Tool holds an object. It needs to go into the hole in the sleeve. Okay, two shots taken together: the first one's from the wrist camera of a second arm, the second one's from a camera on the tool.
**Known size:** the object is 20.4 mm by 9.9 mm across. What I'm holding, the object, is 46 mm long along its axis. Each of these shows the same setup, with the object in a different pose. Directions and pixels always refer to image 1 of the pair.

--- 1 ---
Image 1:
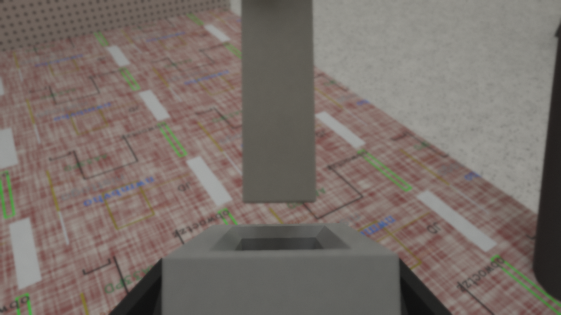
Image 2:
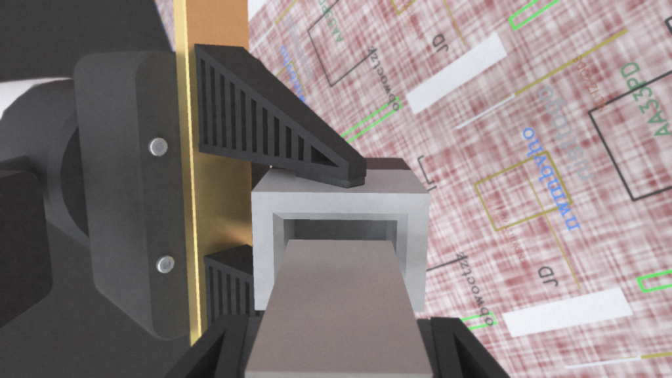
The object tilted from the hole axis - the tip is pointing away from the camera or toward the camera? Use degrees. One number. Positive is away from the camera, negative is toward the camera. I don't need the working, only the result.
0
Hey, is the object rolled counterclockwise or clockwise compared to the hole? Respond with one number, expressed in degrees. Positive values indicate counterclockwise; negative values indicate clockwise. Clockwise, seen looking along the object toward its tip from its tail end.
0
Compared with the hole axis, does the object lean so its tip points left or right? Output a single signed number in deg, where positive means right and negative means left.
0
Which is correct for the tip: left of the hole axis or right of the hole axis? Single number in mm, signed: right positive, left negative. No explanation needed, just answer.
0.0
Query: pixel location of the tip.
(278, 199)
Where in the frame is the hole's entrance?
(279, 235)
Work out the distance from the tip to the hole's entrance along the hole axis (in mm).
5.6 mm

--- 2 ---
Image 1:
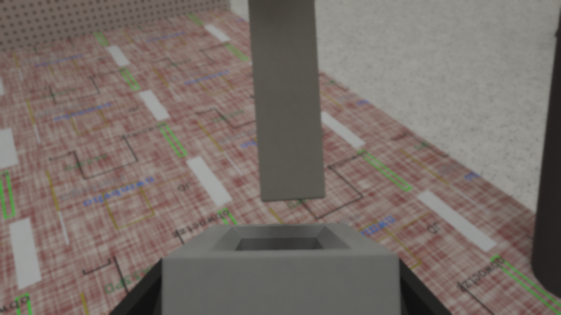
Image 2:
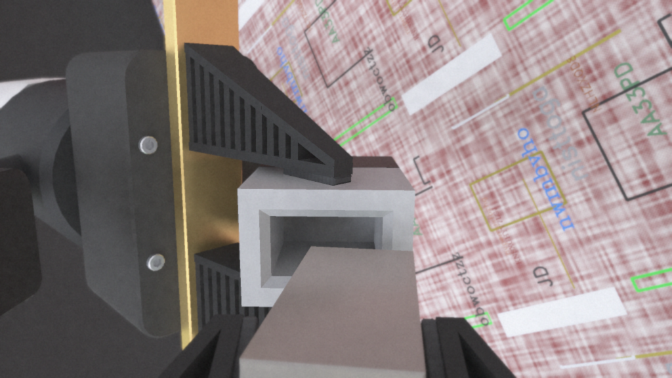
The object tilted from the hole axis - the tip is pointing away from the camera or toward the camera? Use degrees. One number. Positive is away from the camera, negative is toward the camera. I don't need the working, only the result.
+7
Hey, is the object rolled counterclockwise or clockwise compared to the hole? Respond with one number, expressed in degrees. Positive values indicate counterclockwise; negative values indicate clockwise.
0
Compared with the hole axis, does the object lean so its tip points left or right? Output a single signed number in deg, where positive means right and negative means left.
+3
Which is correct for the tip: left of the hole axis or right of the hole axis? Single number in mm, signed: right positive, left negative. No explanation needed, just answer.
+2.0
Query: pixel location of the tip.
(290, 191)
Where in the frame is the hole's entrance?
(279, 235)
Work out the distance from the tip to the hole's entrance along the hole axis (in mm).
6.7 mm

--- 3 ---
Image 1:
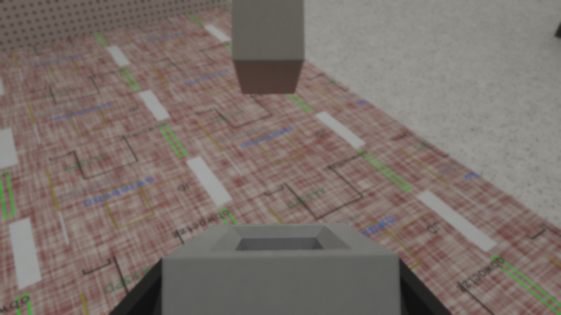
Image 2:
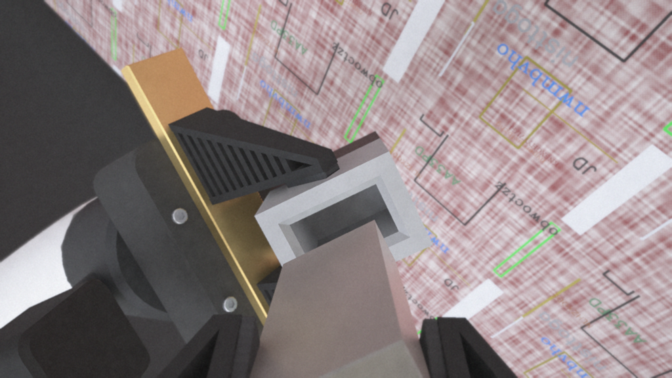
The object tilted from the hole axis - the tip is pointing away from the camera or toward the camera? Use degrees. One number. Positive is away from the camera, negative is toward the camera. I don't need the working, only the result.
0
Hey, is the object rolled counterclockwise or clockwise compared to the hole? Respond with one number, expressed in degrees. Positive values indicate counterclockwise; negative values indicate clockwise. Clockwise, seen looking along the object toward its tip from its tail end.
+1
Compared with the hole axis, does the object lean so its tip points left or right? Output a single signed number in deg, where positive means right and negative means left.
0
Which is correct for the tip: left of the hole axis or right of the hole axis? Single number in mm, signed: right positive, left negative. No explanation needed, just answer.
-1.4
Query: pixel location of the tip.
(268, 80)
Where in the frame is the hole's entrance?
(279, 235)
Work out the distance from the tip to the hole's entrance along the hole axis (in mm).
24.6 mm
